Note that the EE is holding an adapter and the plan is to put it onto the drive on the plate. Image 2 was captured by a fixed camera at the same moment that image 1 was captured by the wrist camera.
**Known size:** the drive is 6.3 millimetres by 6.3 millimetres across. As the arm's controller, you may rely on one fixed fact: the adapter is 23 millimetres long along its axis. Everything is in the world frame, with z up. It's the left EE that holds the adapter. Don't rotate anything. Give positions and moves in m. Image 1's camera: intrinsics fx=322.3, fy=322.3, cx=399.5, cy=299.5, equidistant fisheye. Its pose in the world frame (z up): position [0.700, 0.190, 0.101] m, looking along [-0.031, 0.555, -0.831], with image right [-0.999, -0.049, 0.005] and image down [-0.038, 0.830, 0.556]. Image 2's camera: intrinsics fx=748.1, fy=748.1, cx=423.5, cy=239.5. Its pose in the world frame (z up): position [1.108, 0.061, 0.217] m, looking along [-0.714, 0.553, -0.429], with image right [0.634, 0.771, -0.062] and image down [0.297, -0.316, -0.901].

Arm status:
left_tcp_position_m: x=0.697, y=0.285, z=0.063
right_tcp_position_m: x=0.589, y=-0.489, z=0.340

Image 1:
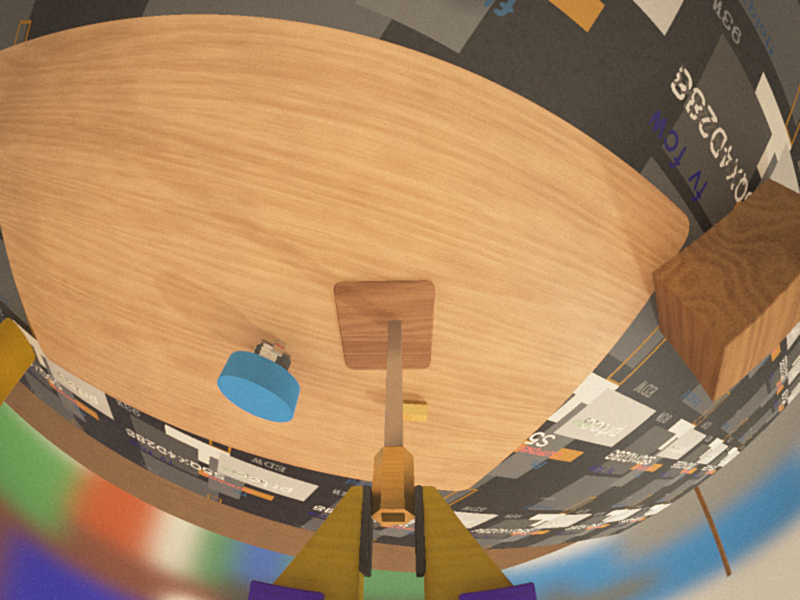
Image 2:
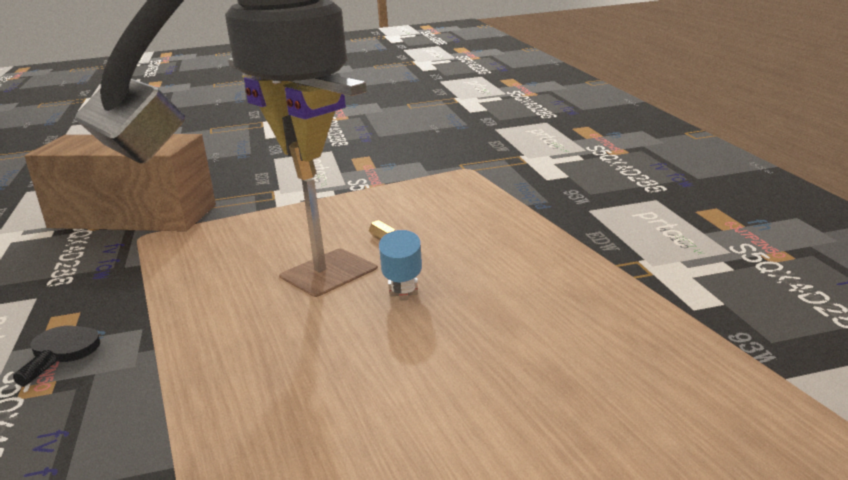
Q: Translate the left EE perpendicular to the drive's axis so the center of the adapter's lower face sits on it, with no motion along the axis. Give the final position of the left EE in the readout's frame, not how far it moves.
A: x=0.697, y=0.285, z=0.063

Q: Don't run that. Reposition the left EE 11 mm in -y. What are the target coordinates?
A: x=0.697, y=0.274, z=0.063
